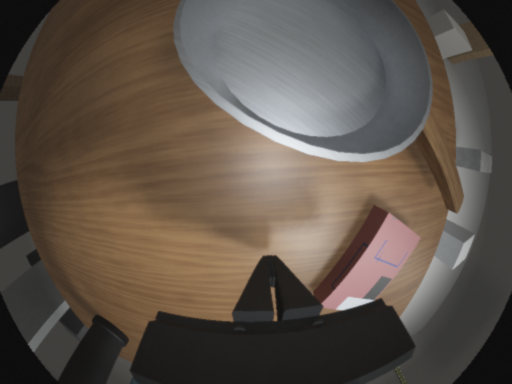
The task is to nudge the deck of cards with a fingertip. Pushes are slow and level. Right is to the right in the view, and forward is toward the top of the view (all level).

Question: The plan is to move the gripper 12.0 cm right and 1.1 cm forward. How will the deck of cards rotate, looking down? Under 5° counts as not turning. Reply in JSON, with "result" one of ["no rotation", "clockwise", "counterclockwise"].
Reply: {"result": "clockwise"}

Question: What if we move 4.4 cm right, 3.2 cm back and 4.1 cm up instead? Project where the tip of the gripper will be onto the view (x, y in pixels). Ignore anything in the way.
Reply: (336, 324)
